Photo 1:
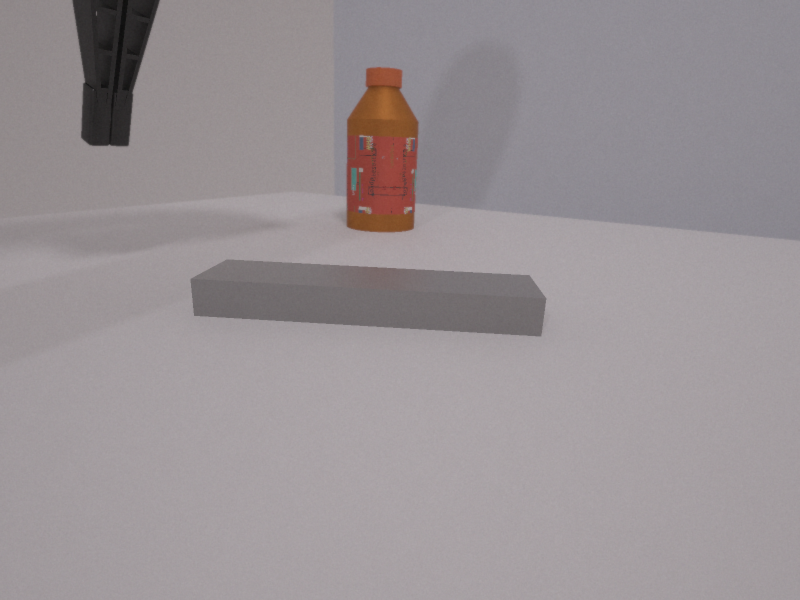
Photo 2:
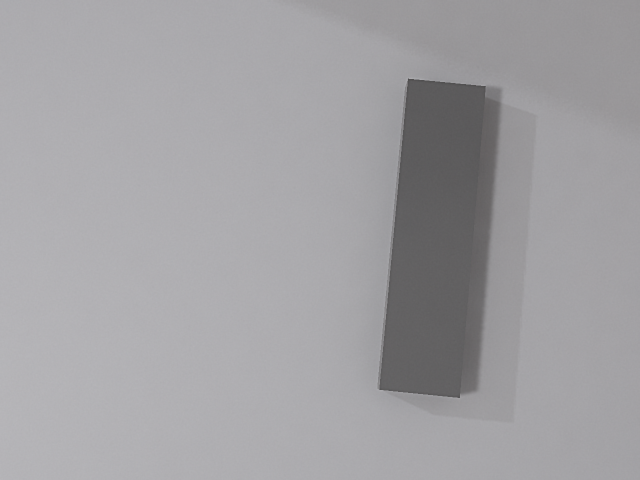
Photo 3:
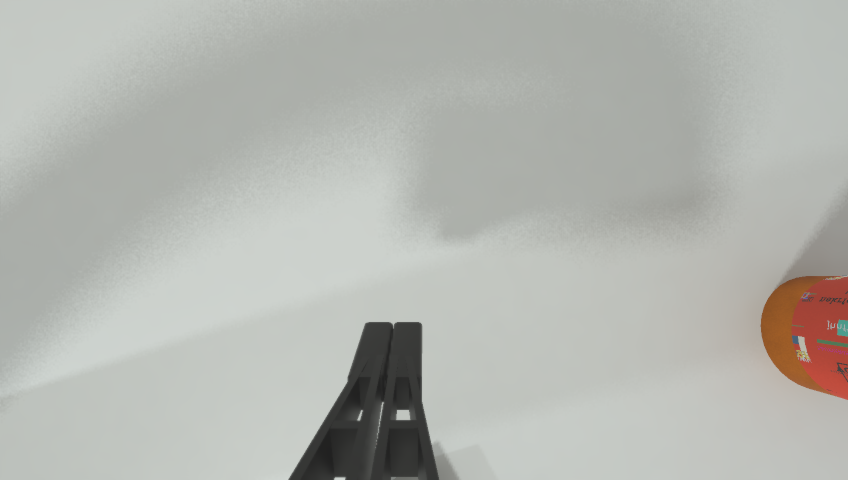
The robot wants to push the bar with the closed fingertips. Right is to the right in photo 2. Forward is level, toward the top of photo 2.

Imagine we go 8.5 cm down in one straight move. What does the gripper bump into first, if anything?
The table
